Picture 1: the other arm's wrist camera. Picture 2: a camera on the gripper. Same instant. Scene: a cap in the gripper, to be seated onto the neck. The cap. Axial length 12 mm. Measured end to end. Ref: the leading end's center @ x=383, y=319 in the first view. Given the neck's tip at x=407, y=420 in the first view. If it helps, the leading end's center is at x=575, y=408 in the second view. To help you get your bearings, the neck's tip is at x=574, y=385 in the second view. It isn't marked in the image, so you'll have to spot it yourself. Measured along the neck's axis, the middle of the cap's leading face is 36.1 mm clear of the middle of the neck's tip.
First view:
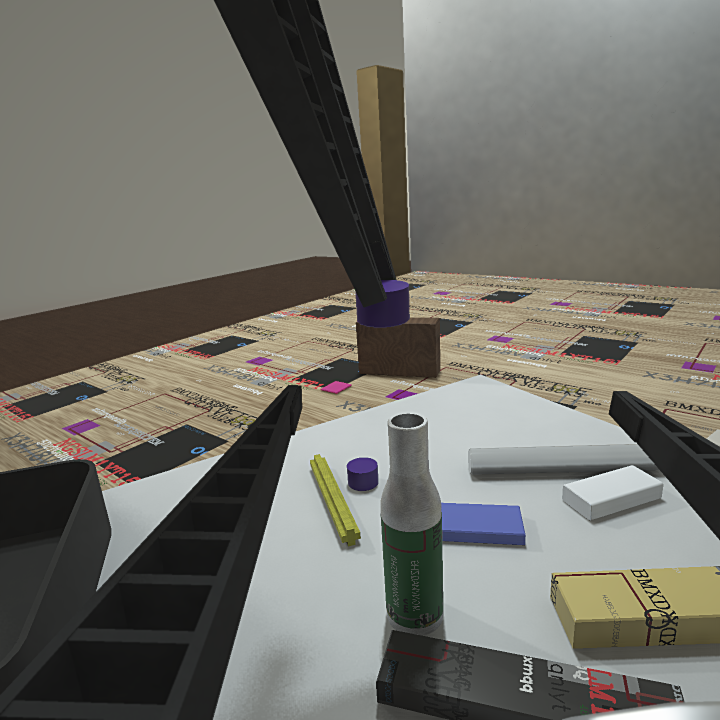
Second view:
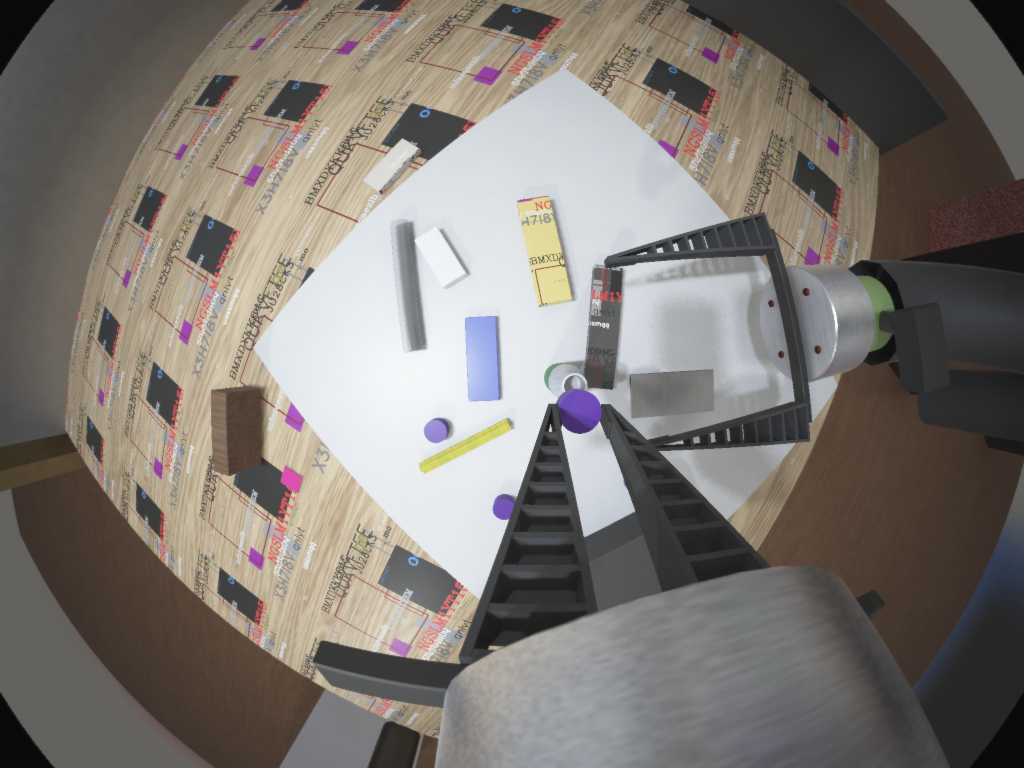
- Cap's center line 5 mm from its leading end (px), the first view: x=382, y=305
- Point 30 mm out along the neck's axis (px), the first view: x=404, y=340
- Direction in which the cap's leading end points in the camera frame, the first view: [0.06, 0.93, 0.36]
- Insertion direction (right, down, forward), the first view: [0.06, 0.95, 0.32]
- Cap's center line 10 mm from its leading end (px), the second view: x=579, y=411
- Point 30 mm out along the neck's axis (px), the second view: x=584, y=390
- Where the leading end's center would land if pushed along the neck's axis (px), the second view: x=565, y=400
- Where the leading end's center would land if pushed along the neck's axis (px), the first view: x=388, y=414
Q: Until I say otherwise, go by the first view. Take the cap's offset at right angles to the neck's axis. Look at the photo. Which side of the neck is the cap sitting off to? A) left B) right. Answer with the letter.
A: A
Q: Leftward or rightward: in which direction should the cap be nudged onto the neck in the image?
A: Rightward
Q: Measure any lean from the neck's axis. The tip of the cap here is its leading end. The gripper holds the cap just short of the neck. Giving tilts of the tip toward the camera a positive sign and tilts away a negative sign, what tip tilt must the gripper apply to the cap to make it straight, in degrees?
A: +3°
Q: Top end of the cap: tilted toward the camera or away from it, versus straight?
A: Toward
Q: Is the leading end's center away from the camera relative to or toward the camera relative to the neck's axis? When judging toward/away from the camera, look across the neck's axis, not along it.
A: Away
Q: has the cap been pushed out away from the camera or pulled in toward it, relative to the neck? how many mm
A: pushed out away from the camera, 6.1 mm
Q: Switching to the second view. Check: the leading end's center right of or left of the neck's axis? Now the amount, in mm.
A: Left, 5.0 mm
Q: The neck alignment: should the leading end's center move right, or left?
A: Right
